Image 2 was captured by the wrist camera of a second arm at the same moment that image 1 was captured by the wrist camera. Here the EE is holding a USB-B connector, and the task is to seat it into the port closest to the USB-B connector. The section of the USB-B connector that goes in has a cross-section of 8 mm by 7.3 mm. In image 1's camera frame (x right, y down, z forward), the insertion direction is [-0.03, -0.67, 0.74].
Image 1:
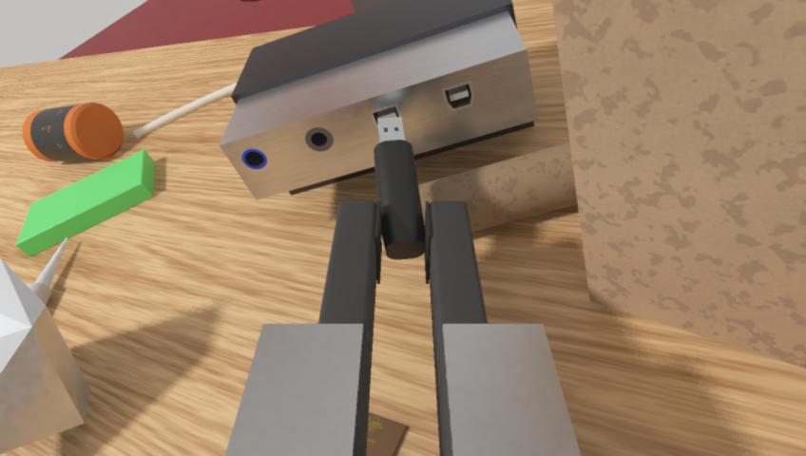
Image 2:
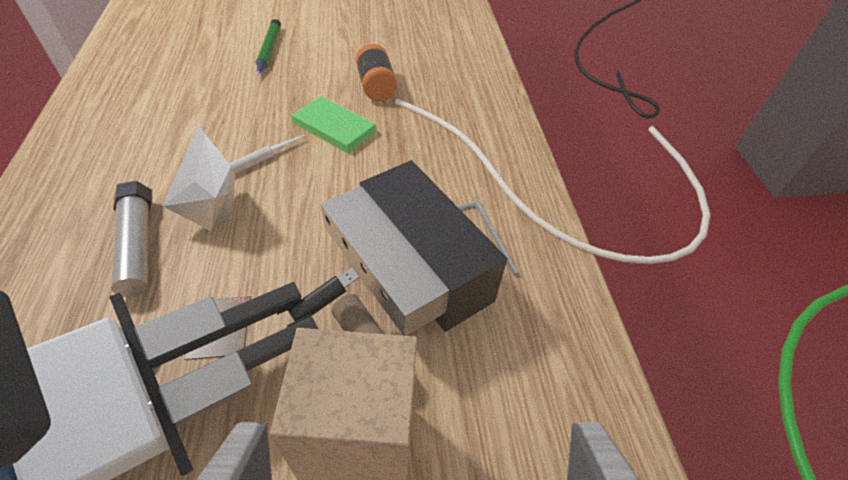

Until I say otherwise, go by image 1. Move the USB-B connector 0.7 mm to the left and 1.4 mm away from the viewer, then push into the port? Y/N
No. Swing the USB-B connector's tail end 5 degrees to the left and 15 degrees toward the viewer, pivoting on its leading end. Turn it 18 degrees anticlockwise, as seen from its tail end. Then make that move, and guide it straight in.
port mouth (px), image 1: (387, 118)
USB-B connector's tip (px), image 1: (389, 124)
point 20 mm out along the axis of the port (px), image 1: (387, 150)
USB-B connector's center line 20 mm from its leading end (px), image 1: (395, 170)
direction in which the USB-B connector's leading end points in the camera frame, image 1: [-0.11, -0.83, 0.54]
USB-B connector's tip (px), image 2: (356, 272)
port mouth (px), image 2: (363, 268)
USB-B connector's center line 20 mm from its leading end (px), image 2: (331, 290)
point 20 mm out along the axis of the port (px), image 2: (337, 281)
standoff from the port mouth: 6.3 mm
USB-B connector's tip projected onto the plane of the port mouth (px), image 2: (364, 268)
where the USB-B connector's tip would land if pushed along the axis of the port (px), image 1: (389, 115)
